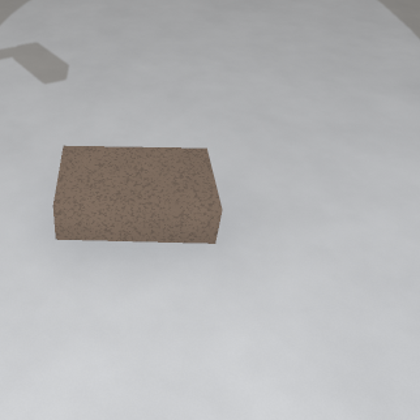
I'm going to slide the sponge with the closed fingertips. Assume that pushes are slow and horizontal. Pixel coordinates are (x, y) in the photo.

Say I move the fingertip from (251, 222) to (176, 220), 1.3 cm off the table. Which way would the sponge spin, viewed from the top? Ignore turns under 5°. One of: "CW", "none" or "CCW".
CW
